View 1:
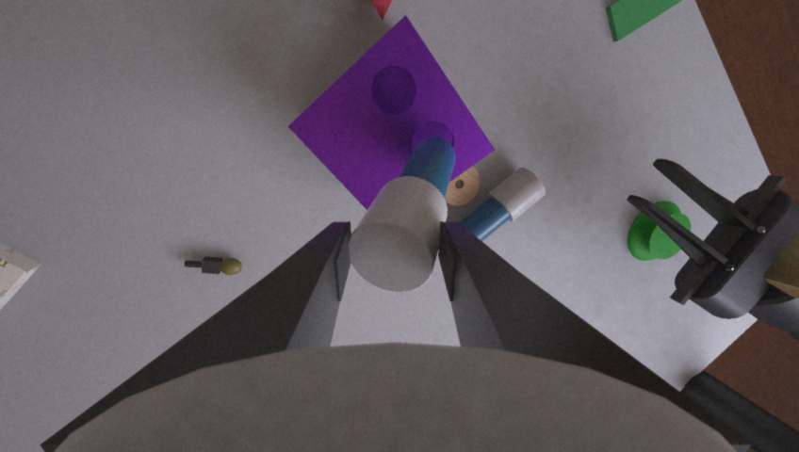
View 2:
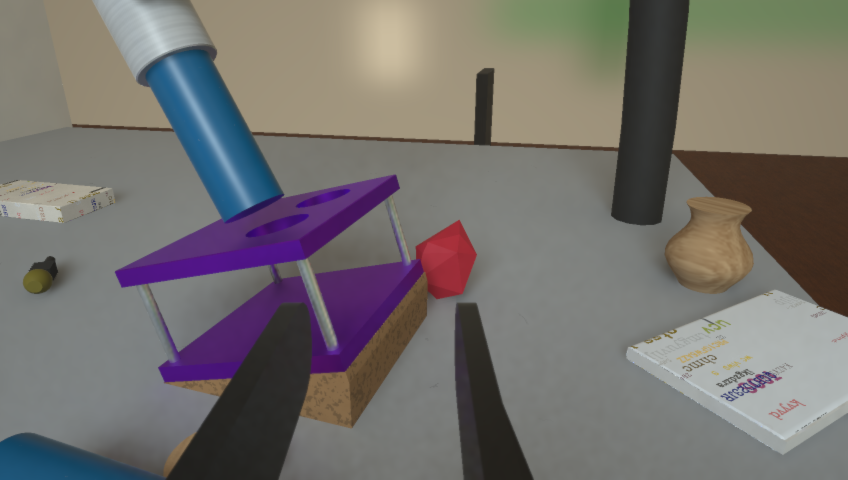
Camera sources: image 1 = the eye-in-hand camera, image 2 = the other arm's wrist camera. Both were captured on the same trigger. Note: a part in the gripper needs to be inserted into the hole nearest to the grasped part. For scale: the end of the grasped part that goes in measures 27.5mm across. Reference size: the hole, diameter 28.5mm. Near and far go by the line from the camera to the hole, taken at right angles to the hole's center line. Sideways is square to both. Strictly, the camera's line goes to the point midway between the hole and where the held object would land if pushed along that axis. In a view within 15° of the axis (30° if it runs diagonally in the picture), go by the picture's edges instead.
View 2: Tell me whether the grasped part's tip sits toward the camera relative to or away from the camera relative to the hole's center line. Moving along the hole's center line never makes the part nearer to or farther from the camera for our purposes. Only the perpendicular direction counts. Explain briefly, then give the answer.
View 2: tip at (255, 208), hole at (277, 225)
View 1: tip at (434, 157), hole at (432, 143)
Let g be the gap along the axis, d the offset away from view 2's camera, and s the offset to the right in view 2
s ≈ -6.5 mm
In view 2 it looks 9.5 mm out along the axis: 0.98 g + 0.17 d = 9.5
In view 1 it looks -2.6 mm across the axis (right is positive): -0.79 d + 0.61 s = -2.6
Solving: g = 10.0 mm, d = -1.7 mm
Final answer: Toward
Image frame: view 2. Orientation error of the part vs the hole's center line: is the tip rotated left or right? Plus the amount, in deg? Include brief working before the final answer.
Tip at (255, 208)
50 mm back along its center line: (197, 102)
If it were straight, that would be at (212, 91)
The difference has a component of 18.5 px left
At about 2.55 px/mm, that's 18.5 / 2.55 = 7.3 mm
Its rear end leans asin(7.3 / 50) = 8° that way, so its tip points right
Final answer: 8° right
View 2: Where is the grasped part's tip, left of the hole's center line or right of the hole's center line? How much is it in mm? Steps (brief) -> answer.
Tip at (255, 208), hole at (277, 225)
Gap along the axis ≈ 10.0 mm
Pushed straight in, it lands at (263, 230)
Its miss has a component of 15.6 px left
Scale that way ≈ 2.38 px/mm
Offset = 15.6 / 2.38 = 6.6 mm
Final answer: 6.6 mm left
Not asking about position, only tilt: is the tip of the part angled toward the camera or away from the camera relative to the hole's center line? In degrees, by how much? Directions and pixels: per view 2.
14° toward
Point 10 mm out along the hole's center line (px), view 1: (434, 147)
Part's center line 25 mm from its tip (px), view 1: (427, 173)
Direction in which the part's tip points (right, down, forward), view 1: [0.26, -0.54, 0.80]
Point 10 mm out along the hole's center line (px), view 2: (269, 203)
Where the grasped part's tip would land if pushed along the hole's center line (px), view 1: (432, 153)
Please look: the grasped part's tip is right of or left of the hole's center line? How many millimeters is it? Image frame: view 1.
2.4 mm left
